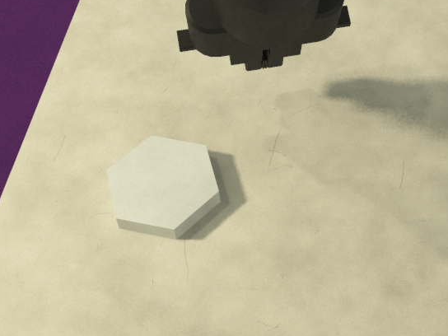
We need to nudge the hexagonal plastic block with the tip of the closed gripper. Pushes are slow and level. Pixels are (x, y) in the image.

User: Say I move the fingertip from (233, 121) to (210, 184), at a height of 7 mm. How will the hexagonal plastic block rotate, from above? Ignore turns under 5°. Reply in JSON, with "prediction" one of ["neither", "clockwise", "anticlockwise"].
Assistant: {"prediction": "clockwise"}
